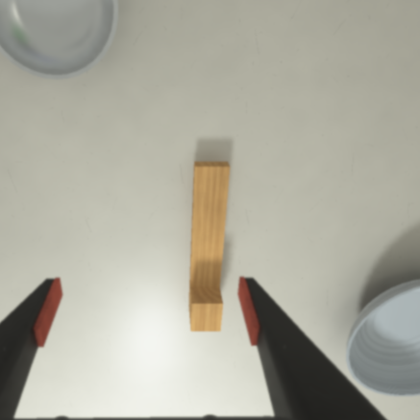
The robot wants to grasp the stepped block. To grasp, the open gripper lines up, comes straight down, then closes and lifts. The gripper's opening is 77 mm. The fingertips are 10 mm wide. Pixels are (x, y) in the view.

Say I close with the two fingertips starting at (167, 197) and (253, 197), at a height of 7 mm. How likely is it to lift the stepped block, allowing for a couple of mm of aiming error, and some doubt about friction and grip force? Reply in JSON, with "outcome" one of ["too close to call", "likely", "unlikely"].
{"outcome": "likely"}
